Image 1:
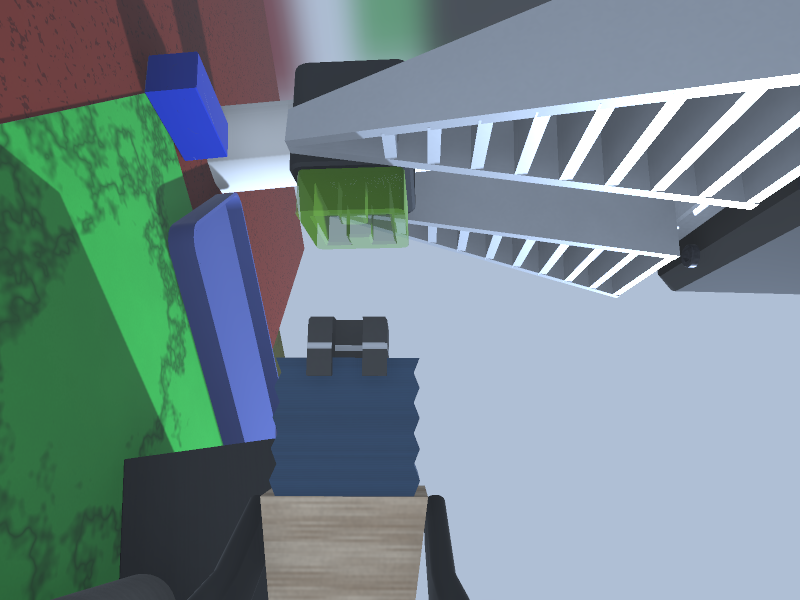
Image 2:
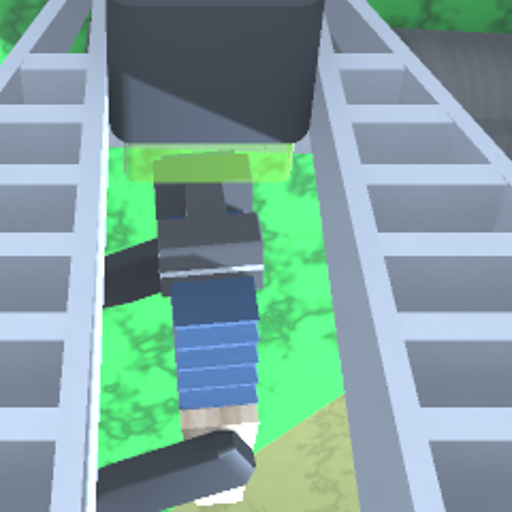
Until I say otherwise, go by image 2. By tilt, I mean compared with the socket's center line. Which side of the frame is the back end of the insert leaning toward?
Right
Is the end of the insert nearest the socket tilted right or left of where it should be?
left
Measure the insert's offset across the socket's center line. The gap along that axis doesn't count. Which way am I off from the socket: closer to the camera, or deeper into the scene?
Deeper into the scene.
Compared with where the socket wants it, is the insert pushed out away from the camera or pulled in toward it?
Pushed out
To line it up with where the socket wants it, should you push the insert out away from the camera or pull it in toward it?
Pull in
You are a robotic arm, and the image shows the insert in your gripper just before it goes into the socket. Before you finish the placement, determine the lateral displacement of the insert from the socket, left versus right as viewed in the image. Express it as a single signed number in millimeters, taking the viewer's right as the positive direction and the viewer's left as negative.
+0.7 mm
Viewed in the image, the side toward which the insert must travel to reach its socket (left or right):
Left
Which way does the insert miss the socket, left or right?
right
